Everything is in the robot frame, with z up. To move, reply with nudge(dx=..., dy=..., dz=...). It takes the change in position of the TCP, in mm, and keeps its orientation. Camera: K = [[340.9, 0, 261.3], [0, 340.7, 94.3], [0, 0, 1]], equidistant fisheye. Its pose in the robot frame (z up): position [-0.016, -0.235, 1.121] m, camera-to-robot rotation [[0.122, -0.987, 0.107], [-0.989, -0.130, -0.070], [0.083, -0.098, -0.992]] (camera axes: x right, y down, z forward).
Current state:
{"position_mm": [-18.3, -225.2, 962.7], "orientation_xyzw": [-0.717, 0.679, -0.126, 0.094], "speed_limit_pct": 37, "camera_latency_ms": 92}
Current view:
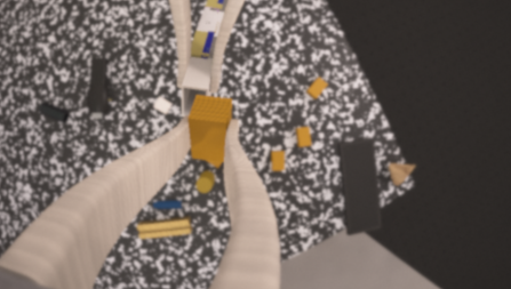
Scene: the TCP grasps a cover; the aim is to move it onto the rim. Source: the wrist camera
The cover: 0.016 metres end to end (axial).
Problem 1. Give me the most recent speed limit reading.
37%
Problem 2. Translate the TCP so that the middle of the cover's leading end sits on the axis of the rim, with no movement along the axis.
nudge(dx=-2.7, dy=11.9, dz=-3.1)
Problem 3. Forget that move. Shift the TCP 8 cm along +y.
nudge(dx=0.0, dy=80.0, dz=0.0)
